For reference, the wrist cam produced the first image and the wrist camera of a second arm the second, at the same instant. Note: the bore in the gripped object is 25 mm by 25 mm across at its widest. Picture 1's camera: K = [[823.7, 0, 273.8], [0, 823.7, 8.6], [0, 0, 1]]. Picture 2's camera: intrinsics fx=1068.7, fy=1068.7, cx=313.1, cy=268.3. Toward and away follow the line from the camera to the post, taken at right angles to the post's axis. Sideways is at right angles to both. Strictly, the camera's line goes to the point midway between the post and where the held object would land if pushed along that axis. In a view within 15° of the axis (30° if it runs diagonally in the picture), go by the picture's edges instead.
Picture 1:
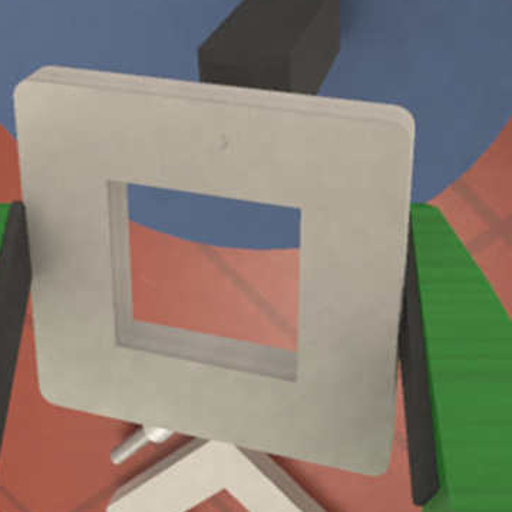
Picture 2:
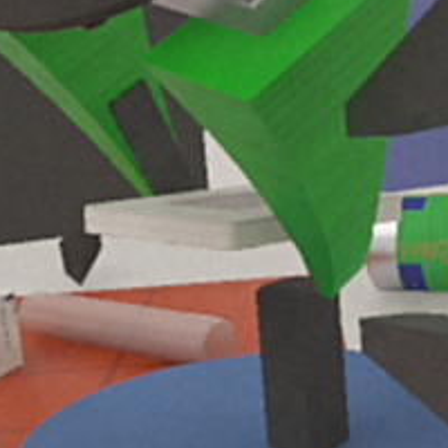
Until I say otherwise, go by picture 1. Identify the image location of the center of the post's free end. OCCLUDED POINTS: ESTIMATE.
x=241, y=100
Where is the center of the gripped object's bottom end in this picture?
x=216, y=256
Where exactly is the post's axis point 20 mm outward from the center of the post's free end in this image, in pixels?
x=193, y=169
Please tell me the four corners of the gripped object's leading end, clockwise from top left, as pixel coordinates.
x=35, y=63, x=416, y=106, x=393, y=445, x=60, y=374
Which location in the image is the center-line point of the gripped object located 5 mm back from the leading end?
x=203, y=279
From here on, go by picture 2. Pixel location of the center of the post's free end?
x=296, y=281
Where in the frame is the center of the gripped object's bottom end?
x=243, y=226
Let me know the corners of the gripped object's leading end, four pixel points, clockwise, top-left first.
x=82, y=232, x=252, y=206, x=405, y=220, x=231, y=252
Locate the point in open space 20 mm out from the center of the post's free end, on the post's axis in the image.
x=290, y=195
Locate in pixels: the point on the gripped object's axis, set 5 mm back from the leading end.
x=242, y=203
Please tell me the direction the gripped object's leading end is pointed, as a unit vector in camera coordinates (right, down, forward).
[0.04, 0.98, 0.18]
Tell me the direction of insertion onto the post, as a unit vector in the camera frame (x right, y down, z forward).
[0.07, 0.98, 0.20]
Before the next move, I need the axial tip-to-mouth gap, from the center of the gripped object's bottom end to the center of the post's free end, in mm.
15.6
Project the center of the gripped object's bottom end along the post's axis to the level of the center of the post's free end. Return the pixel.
x=249, y=296
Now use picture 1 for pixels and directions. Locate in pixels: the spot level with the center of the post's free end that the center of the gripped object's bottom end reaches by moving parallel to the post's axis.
x=250, y=194
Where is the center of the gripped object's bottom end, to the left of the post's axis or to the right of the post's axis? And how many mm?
8.3 mm right
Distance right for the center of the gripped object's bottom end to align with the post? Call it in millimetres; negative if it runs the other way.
-8.3
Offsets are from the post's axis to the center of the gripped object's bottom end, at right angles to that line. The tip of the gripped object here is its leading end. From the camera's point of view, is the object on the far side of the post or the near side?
The far side
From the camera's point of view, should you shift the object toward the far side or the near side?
The near side
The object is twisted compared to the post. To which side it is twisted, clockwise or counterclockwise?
Clockwise
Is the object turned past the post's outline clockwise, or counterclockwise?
clockwise
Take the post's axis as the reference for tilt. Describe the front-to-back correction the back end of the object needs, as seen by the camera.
Leaning away from the camera
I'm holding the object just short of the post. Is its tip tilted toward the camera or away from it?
Away from the camera.
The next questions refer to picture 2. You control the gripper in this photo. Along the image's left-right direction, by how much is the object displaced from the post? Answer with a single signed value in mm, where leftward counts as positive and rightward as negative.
+10.7 mm
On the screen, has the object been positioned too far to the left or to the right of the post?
It has been positioned too far to the left.
